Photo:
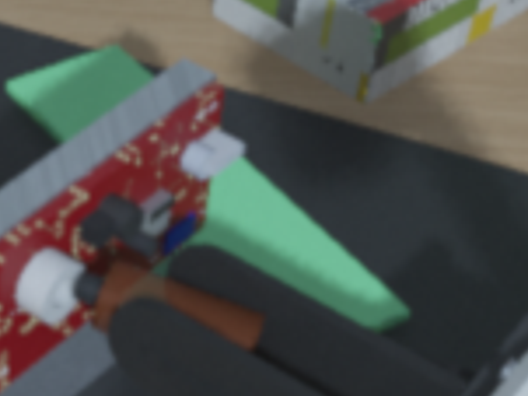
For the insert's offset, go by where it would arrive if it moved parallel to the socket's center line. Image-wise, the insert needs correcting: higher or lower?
Lower
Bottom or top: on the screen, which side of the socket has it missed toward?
top
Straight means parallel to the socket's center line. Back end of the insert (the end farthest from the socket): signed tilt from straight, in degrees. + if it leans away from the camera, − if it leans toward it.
17.2°
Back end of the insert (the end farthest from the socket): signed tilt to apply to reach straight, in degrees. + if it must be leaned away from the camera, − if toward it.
-17.2°
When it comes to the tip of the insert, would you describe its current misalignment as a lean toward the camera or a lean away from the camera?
Toward
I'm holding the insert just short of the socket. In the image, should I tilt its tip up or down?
Up
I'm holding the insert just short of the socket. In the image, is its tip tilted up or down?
Down
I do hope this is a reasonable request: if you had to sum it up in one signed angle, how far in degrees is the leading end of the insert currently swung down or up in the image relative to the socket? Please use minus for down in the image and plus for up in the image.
-9.3°
